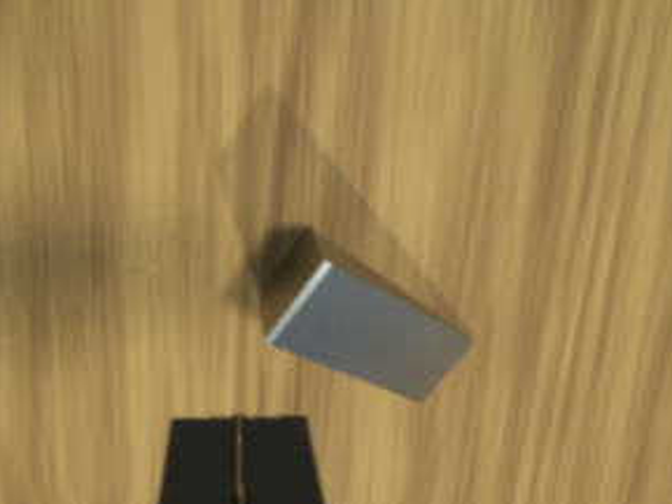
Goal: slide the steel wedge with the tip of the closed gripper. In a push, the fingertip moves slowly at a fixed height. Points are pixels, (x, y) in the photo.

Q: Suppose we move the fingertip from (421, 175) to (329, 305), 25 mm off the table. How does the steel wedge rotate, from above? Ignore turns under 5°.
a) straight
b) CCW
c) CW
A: b
